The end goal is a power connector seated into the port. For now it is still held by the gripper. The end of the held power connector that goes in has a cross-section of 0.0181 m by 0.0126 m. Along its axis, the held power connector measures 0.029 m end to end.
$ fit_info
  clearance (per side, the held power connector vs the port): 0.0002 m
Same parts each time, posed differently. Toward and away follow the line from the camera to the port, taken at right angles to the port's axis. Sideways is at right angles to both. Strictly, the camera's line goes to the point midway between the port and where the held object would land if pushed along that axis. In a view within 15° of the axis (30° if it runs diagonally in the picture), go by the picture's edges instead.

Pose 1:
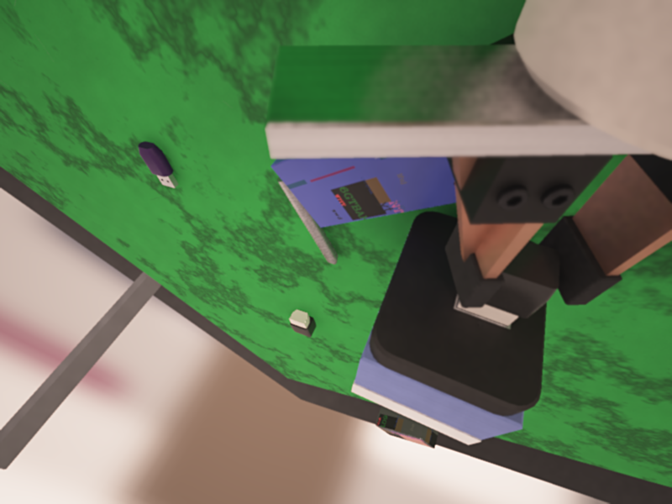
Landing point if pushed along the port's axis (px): (484, 302)
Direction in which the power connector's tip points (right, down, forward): [-0.01, 0.57, 0.82]
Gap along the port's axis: 0 mm

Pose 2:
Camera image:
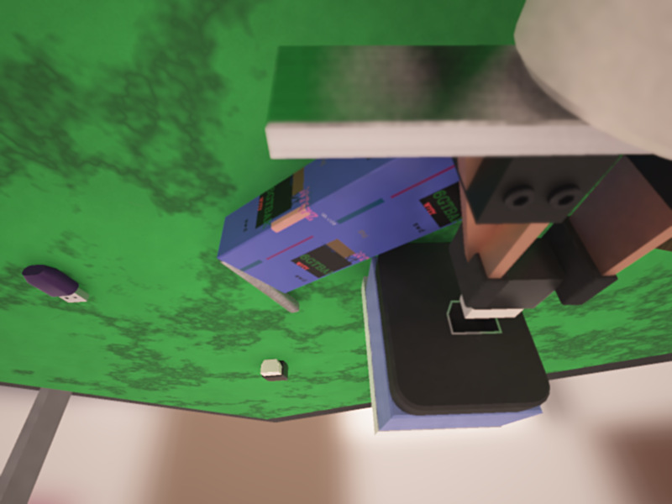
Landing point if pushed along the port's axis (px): (471, 316)
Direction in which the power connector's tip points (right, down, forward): [-0.01, 0.57, 0.82]
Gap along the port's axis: 13 mm
